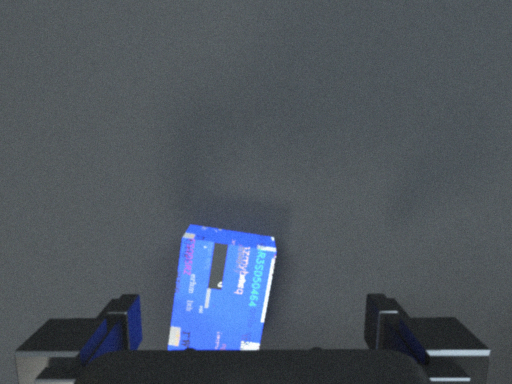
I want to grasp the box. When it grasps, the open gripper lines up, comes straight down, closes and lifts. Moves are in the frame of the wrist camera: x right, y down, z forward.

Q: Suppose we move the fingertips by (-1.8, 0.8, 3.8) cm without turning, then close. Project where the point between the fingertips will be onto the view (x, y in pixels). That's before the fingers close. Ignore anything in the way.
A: (219, 305)

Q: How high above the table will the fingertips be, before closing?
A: 1.1 cm

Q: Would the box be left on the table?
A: No

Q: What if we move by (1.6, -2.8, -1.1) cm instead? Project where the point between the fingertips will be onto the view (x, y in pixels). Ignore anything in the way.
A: (295, 254)

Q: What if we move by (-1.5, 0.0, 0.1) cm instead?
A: (218, 315)
